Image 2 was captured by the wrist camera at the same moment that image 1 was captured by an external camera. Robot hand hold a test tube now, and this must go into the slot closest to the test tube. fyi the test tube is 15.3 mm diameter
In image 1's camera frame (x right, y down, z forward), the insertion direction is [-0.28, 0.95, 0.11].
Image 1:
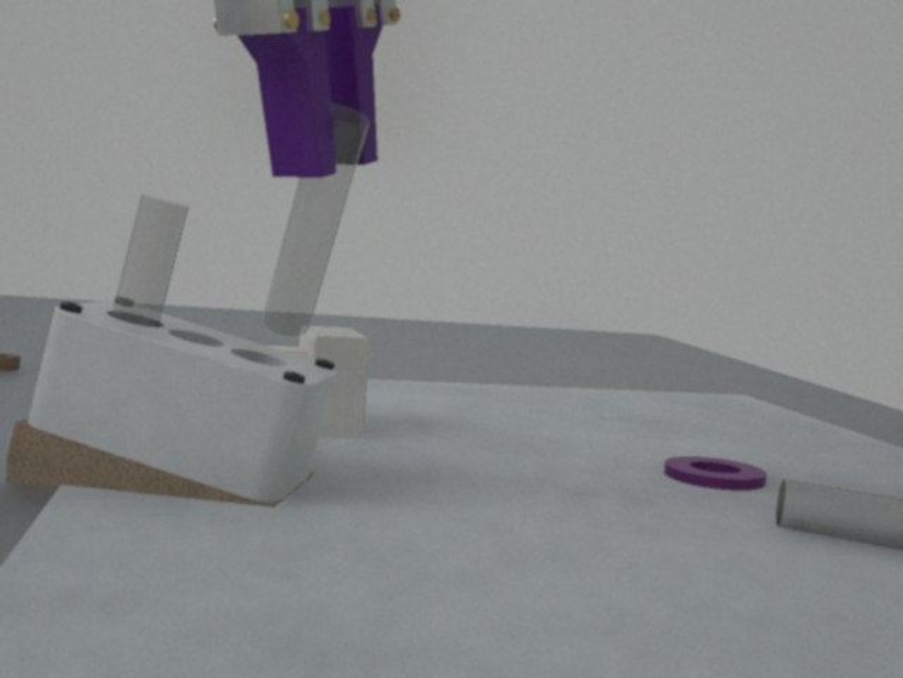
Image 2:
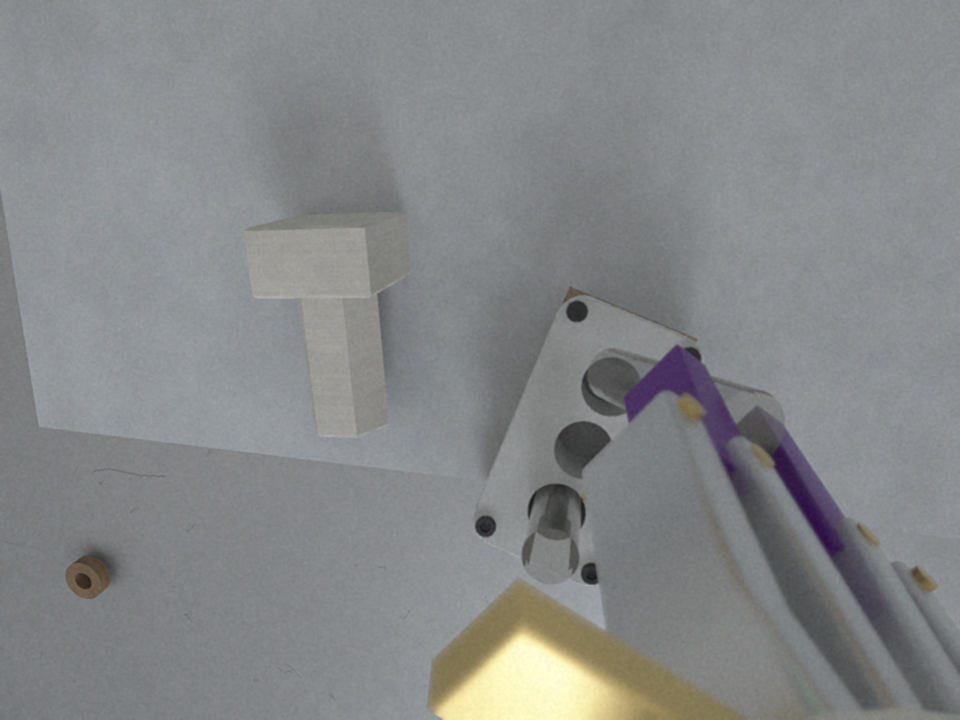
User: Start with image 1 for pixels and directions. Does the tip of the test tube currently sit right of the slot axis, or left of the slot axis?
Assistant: Right
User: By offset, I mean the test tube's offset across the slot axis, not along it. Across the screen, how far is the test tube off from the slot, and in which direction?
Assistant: 5 mm to the right
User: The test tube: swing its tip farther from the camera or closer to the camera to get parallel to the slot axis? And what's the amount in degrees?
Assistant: Closer, 20 deg
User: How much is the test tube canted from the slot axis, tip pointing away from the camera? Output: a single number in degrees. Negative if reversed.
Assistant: +20
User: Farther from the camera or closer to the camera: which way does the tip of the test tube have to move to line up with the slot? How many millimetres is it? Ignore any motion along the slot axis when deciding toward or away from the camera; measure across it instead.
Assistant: Closer, 1 mm
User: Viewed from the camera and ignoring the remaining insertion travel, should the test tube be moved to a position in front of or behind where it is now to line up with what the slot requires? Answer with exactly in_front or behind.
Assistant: in_front
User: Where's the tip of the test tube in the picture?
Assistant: (285, 324)
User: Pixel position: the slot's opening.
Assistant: (258, 357)
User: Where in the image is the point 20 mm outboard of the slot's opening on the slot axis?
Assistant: (274, 297)
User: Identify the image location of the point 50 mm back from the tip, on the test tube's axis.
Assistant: (324, 184)
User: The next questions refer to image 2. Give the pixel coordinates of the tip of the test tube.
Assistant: (611, 373)
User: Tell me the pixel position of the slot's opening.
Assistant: (611, 387)
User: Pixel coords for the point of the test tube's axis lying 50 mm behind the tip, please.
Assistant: (695, 406)
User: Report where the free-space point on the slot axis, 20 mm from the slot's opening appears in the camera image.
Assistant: (613, 396)
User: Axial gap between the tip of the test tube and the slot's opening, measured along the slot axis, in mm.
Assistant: 12 mm
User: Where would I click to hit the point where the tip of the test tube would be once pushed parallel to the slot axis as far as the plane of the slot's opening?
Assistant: (609, 369)
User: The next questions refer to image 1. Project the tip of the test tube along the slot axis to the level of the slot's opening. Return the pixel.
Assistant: (275, 361)
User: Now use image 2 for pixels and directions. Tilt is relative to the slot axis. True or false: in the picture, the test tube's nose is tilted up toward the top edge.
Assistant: True
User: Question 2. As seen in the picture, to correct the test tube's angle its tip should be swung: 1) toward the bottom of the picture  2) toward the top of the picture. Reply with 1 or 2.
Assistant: 1
